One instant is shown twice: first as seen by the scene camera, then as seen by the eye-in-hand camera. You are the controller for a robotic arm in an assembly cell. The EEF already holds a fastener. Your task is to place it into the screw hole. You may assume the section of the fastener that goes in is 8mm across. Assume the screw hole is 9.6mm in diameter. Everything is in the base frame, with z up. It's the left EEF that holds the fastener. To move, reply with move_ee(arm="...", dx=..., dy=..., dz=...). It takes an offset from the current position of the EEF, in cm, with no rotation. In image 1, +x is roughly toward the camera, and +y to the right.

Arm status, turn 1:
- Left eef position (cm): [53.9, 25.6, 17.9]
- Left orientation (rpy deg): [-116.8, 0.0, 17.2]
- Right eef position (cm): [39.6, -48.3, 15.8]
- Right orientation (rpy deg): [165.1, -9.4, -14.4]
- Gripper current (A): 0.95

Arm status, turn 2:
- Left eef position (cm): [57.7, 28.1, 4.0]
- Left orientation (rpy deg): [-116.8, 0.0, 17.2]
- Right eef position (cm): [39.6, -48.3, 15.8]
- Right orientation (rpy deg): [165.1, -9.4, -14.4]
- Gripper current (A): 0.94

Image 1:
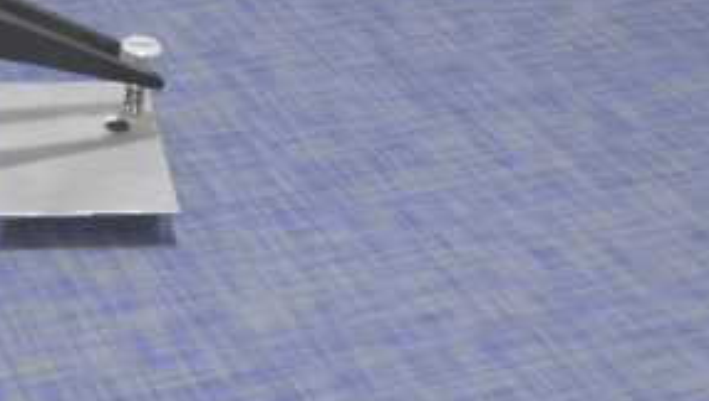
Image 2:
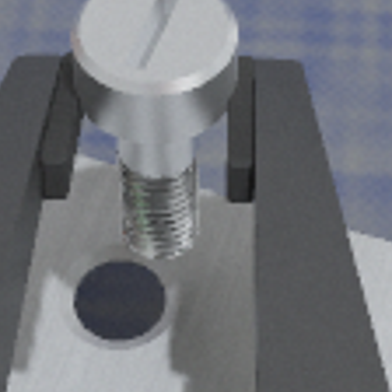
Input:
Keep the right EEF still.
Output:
move_ee(arm="right", dx=0.0, dy=0.0, dz=0.0)
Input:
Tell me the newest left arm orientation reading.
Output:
[-116.8, 0.0, 17.2]
